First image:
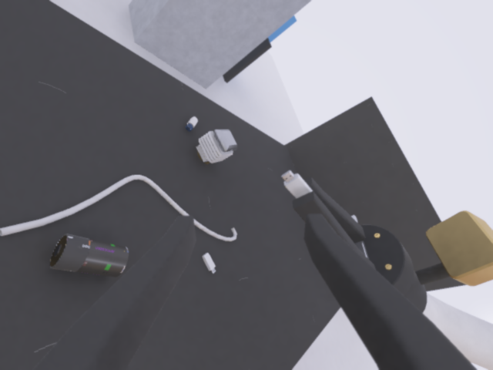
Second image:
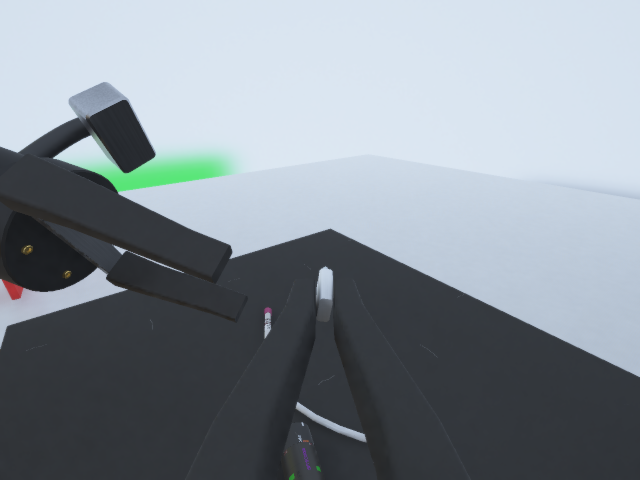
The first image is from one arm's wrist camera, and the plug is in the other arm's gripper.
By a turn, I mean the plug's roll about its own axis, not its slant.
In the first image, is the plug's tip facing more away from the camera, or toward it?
Toward
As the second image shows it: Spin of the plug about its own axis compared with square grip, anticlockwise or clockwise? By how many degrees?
Clockwise, 10.1°
